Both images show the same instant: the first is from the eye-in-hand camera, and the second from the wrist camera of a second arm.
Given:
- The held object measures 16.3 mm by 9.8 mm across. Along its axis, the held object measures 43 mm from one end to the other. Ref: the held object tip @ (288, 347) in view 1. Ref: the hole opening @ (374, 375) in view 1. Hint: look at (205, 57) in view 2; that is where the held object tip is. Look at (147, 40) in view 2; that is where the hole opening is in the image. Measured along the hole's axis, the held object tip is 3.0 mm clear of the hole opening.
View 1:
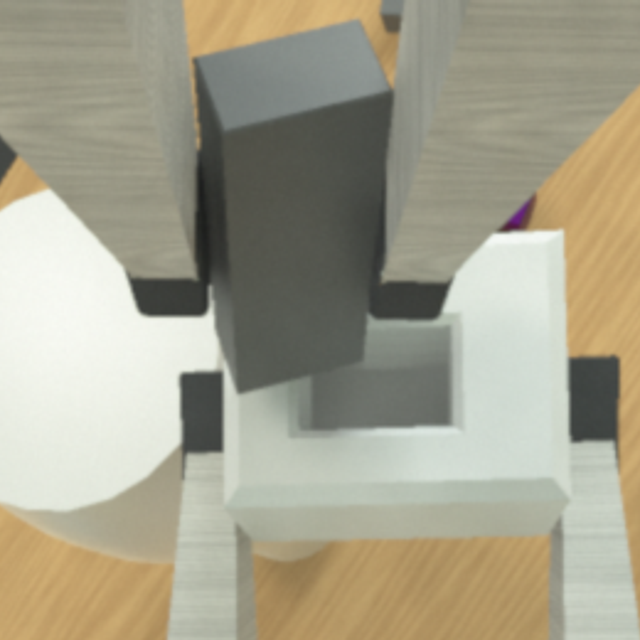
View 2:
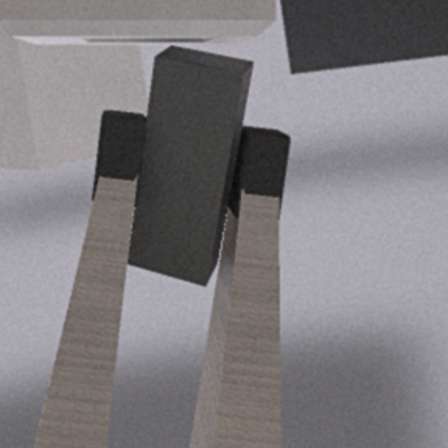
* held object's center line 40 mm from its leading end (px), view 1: (292, 100)
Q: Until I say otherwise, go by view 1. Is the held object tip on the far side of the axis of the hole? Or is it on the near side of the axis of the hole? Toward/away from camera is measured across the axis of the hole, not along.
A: far side
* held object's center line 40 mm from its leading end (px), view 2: (175, 251)
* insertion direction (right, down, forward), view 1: [0.12, 0.11, 0.99]
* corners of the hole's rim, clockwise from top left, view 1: (297, 328), (452, 321), (453, 423), (297, 428)
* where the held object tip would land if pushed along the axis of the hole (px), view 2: (205, 41)
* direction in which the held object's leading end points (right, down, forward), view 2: [0.12, -0.93, -0.35]
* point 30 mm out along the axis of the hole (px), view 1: (362, 287)
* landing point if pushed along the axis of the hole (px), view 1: (291, 355)
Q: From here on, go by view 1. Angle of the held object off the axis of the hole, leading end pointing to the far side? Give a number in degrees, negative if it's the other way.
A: -14.3
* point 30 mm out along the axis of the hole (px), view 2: (146, 208)
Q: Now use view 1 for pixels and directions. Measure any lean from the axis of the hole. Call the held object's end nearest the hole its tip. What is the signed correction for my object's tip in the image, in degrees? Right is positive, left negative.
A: 10.2°
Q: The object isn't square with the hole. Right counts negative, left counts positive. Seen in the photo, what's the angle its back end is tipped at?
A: -10.2°
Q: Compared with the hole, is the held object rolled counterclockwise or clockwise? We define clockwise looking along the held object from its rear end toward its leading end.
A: counterclockwise
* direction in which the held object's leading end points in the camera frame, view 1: [0.00, 0.38, 0.93]
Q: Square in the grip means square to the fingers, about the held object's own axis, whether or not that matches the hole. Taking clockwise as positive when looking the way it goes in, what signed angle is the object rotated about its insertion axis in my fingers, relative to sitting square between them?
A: -18.3°
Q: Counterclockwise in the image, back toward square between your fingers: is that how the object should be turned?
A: No
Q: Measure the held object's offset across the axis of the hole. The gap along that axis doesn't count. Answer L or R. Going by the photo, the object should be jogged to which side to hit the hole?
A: R
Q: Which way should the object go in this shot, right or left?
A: It should go right.
